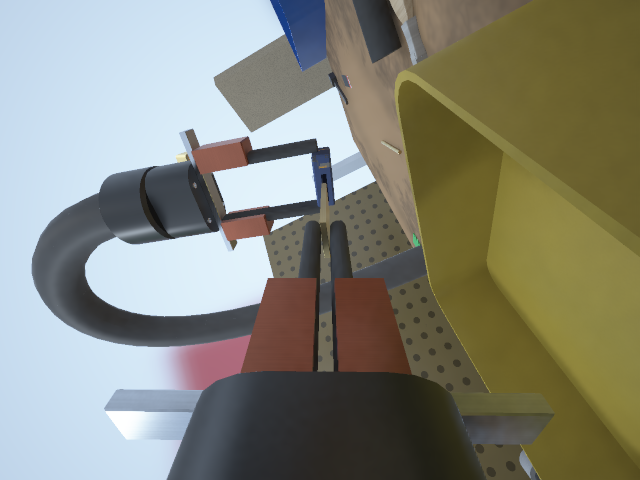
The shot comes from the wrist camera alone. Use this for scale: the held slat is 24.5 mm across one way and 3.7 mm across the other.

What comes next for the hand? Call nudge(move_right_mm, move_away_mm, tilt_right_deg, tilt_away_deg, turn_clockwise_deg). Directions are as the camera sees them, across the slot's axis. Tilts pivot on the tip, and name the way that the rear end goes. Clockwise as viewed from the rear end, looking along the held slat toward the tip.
nudge(-0.3, 0.1, 0, 0, 0)

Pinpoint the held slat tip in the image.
[325, 197]

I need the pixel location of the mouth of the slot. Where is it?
[325, 188]

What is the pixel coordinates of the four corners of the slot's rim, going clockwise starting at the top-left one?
[320, 174], [326, 173], [329, 201], [324, 202]

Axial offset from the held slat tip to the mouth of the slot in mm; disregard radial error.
Hard to tell from this far: about 4 to 29 mm. A closer look would settle it.

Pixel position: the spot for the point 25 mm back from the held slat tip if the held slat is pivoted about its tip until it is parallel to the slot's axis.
[325, 210]

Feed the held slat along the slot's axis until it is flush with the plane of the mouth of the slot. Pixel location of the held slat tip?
[325, 188]

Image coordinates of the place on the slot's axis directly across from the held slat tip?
[325, 197]
